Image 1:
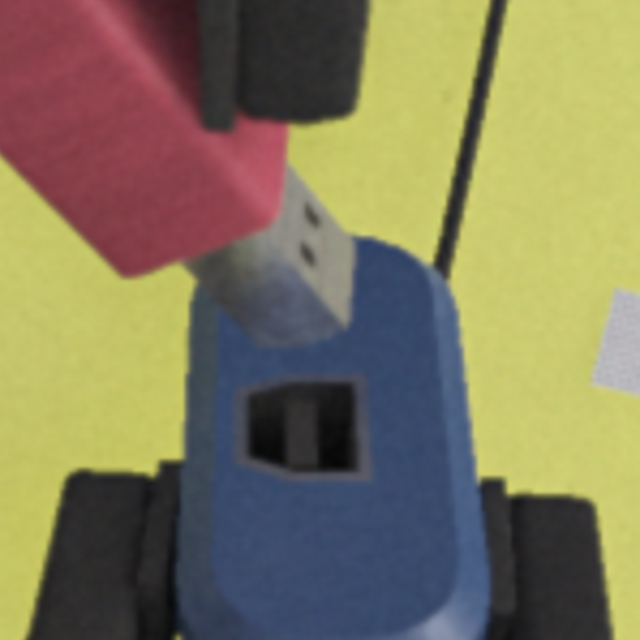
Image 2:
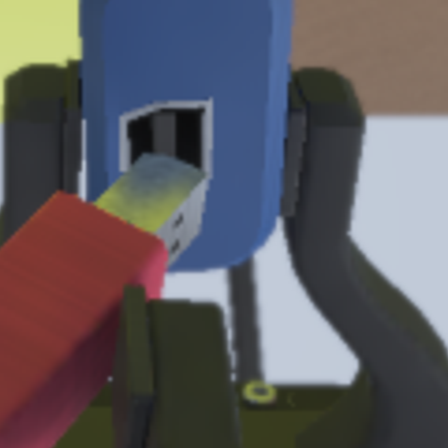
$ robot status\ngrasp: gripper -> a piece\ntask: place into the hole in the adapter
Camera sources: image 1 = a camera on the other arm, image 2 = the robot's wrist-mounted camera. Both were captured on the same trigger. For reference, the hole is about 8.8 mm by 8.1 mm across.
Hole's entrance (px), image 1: (301, 426)
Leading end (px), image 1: (308, 303)
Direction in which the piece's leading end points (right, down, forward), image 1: [0.51, 0.56, 0.66]
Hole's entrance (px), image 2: (165, 142)
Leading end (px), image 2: (173, 187)
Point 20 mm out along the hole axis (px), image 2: (178, 265)
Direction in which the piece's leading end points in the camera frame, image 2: [0.57, -0.56, 0.60]
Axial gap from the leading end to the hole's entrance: 10.4 mm
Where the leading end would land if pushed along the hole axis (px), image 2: (167, 126)
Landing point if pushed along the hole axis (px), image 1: (303, 405)
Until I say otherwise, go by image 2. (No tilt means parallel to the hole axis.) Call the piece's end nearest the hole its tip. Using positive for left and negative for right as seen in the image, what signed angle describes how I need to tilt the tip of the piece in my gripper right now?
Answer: 34°
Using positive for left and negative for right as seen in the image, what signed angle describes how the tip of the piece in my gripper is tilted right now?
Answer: -34°
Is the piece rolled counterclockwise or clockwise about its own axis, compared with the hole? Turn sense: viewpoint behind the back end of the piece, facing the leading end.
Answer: Clockwise
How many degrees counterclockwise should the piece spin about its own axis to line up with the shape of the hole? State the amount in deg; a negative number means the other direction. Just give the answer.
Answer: 7
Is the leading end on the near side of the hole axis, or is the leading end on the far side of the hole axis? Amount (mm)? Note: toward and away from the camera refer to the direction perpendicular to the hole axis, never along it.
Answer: Near side, 2.0 mm
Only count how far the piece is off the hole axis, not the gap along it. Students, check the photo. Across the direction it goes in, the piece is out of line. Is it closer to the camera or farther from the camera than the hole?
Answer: Closer
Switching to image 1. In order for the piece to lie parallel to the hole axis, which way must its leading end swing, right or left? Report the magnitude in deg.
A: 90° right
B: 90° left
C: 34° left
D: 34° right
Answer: C
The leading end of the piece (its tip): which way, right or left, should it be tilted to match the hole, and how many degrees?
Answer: Left, 34°
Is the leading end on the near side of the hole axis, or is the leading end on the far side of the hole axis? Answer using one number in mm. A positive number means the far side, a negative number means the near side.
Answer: 2.0
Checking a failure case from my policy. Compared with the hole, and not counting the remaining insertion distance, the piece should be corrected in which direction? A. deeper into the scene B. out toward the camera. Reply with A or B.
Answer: B
